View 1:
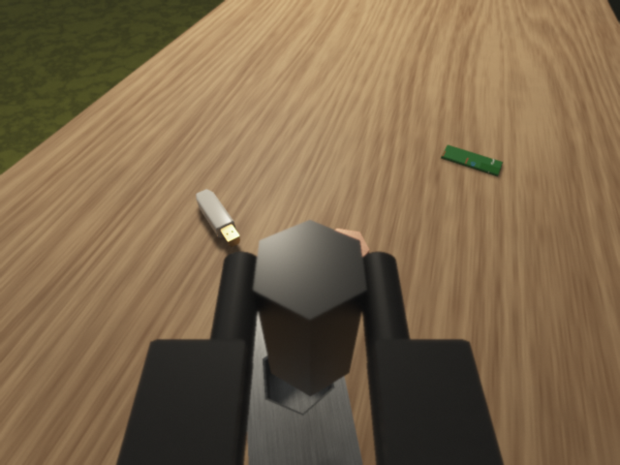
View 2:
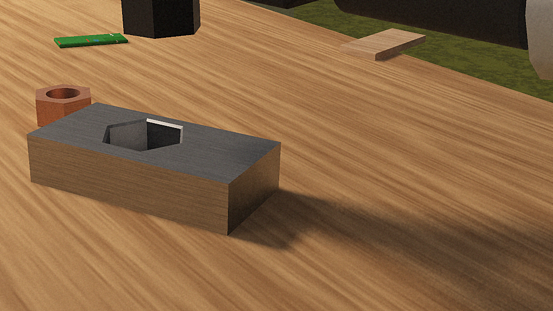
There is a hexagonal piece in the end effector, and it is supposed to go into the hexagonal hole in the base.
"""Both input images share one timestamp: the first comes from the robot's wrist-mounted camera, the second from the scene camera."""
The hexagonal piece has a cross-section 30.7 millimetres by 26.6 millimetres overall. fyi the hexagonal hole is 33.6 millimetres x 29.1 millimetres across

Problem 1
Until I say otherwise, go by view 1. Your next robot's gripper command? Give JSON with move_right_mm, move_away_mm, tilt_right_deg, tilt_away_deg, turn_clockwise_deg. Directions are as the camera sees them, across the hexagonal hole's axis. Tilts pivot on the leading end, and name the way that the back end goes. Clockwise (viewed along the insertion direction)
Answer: {"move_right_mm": -5.5, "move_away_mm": 6.2, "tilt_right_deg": 0, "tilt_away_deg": -3, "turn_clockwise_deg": -9}

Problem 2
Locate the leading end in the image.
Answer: [310, 351]

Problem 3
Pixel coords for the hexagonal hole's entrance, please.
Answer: [297, 373]

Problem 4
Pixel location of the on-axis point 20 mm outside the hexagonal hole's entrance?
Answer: [296, 357]

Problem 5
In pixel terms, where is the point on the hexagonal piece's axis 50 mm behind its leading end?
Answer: [309, 266]

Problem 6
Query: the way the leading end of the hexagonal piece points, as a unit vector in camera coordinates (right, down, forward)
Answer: [0.00, 0.67, 0.74]

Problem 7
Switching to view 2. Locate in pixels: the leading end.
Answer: [163, 29]

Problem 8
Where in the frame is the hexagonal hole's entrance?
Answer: [143, 134]

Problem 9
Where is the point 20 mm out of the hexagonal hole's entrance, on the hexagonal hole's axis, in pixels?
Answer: [142, 86]

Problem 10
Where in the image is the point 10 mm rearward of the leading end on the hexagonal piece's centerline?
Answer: [161, 3]

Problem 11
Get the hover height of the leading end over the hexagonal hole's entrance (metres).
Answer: 0.043 m

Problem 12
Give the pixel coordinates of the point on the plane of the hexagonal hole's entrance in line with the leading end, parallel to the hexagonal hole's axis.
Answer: [164, 133]

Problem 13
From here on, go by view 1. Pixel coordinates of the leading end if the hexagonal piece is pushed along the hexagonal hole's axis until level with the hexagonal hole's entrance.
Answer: [310, 386]
